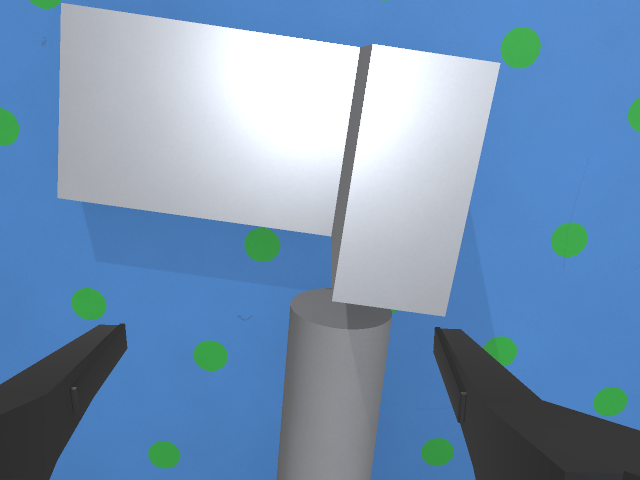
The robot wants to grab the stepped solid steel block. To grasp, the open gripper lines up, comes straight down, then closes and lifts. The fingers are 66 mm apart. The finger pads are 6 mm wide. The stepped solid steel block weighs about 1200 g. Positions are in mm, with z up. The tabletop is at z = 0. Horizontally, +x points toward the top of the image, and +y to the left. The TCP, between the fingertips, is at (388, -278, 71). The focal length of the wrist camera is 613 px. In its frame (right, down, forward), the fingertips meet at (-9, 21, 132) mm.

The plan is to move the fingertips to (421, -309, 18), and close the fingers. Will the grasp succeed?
Yes

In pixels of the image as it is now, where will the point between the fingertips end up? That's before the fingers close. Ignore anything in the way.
(400, 148)
